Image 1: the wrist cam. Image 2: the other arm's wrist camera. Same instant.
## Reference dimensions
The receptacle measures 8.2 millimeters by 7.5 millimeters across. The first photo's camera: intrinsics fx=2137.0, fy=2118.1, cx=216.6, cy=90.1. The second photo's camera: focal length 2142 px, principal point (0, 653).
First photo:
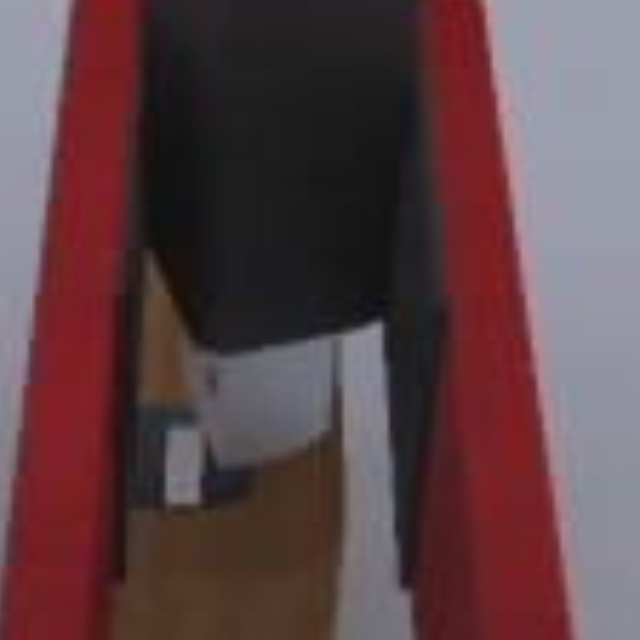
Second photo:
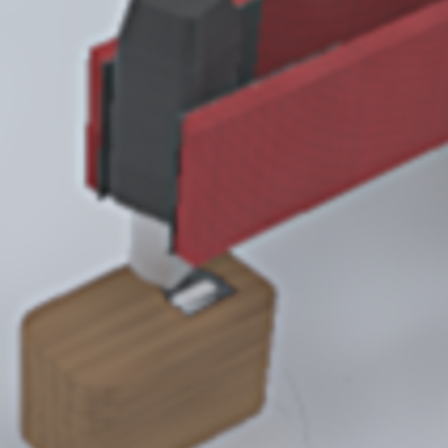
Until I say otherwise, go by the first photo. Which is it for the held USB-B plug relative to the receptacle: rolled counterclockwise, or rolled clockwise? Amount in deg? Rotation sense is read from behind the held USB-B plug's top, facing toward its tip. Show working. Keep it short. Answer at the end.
Across its tip, its midline runs from (201, 426) to (312, 402)
Matched to the receptacle, that would run from (198, 412) to (315, 416)
So it's rolled about 19° counterclockwise
Final answer: counterclockwise, 19 deg
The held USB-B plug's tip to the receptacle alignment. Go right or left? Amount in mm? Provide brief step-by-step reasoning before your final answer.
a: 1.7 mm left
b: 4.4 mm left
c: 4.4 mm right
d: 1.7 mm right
Tip at (257, 414), receptacle at (184, 456)
Gap along the axis ≈ 2.0 mm
Pushed straight in, it lands at (255, 435)
Its miss has a component of 70.7 px right
Scale that way ≈ 15.98 px/mm
Offset = 70.7 / 15.98 = 4.4 mm
Final answer: b
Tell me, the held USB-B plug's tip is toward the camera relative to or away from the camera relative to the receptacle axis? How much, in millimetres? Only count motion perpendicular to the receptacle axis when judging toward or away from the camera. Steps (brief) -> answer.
The first photo: tip at (257, 414), receptacle at (184, 456)
The second photo: tip at (162, 266), receptacle at (194, 288)
Let g be the gap along the axis, d the offset away from the first photo's camera, and s the offset to the right in the first photo
s ≈ 4.4 mm
In the first photo it looks 2.7 mm out along the axis: 0.67 g + 0.74 d - 0.02 s = 2.7
In the second photo it looks 2.7 mm out along the axis: 0.78 g - 0.42 d + 0.46 s = 2.7
Solving: g = 1.9 mm, d = 2.0 mm
Final answer: away, 2.0 mm
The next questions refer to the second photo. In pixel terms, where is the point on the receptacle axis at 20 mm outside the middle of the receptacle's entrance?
(204, 166)
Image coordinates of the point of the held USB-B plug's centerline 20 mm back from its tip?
(171, 142)
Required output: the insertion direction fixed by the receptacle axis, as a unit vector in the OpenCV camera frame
[0.00, 0.67, 0.75]
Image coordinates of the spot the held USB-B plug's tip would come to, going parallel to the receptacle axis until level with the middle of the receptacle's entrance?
(162, 277)
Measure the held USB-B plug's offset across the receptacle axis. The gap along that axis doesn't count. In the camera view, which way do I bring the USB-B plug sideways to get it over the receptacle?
To the right
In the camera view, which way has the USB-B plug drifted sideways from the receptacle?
To the left
